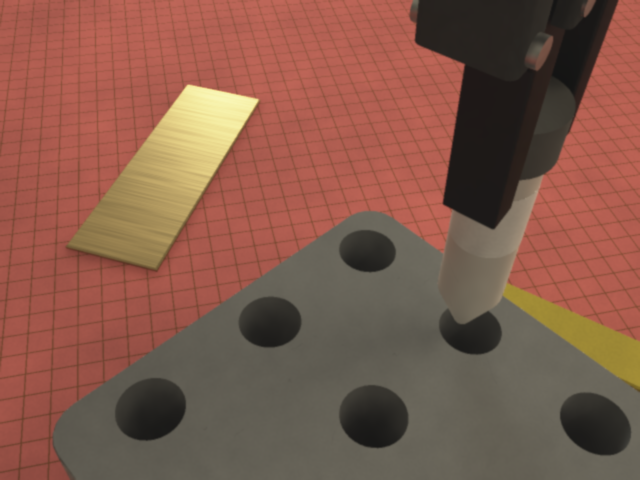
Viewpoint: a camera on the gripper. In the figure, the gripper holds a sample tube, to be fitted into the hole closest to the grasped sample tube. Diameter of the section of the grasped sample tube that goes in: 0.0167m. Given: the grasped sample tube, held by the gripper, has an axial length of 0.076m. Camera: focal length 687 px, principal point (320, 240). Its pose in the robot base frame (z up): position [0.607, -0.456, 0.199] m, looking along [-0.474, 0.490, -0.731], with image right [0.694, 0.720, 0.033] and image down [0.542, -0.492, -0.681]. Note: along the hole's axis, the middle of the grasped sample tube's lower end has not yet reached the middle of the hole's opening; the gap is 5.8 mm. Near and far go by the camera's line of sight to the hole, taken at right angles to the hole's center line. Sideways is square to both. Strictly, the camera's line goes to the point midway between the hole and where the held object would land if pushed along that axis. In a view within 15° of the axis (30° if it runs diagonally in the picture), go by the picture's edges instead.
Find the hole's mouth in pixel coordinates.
(470, 328)
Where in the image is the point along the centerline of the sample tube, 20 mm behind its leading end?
(473, 274)
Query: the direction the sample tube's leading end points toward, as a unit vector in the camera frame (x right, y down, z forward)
[0.01, 0.64, 0.77]
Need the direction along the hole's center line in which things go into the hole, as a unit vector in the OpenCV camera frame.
[-0.03, 0.68, 0.73]
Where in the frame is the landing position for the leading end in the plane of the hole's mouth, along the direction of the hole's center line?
(457, 329)
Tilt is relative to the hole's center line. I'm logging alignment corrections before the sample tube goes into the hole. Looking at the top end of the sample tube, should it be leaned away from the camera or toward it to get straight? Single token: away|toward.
away
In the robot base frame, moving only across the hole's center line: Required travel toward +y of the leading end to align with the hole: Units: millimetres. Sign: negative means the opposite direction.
3.1
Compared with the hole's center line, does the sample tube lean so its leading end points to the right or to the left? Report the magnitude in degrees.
1 degree right
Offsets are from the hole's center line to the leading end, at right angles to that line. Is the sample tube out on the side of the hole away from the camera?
No
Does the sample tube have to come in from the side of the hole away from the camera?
No
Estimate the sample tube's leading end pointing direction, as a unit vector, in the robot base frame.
[-0.02, 0.07, -1.00]
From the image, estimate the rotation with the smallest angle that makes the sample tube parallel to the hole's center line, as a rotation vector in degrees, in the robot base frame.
[-4, -1, 0]
